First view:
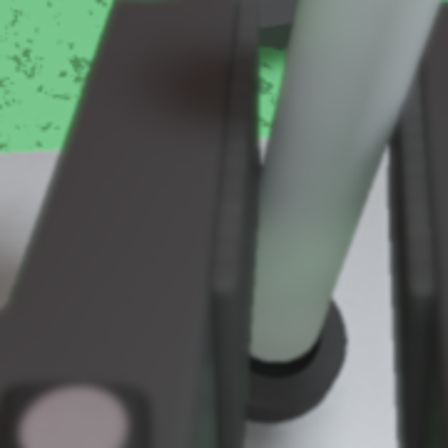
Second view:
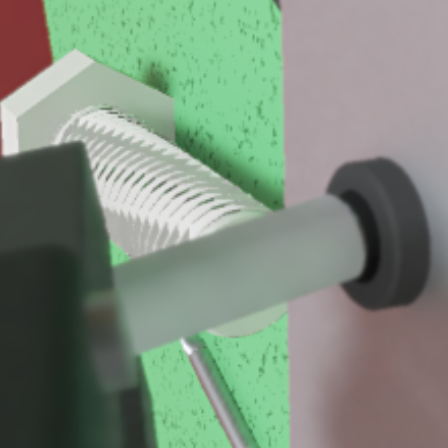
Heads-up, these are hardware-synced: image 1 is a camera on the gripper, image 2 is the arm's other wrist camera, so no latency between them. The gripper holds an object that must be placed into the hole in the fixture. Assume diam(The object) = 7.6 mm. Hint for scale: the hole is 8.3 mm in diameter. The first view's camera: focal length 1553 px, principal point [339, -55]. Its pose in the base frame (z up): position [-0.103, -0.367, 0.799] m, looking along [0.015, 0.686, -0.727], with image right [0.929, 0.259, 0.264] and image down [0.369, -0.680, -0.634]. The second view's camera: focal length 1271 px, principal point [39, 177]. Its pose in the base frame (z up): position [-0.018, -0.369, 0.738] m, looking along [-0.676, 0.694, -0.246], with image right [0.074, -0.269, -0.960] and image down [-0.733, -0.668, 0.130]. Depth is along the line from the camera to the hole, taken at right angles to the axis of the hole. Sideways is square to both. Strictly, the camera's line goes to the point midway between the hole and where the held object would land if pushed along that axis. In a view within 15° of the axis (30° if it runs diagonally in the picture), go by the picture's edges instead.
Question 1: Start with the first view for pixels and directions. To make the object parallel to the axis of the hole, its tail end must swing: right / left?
right
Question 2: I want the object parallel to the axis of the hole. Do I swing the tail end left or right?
right
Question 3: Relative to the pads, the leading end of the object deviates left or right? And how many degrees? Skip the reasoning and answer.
left, 7 deg
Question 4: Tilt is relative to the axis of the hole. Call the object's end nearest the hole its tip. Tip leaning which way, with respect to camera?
Away from the camera.
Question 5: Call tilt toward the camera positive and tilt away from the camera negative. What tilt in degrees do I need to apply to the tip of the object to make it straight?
+8°
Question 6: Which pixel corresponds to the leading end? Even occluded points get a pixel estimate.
[274, 319]
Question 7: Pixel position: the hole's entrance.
[271, 330]
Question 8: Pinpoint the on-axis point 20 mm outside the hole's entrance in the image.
[336, 204]
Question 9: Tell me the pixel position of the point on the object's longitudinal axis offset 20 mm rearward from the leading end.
[305, 214]
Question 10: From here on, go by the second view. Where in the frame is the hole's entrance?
[356, 236]
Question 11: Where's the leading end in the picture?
[345, 233]
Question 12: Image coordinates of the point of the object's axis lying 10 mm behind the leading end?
[245, 268]
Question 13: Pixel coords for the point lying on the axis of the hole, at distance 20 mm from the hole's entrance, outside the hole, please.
[138, 271]
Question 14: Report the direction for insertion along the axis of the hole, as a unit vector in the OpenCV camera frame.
[0.96, -0.13, 0.25]
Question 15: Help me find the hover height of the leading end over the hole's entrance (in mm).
0.6 mm
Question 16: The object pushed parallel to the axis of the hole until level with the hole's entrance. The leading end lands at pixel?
[352, 232]
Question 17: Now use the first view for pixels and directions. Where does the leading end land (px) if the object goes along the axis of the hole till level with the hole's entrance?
[272, 322]
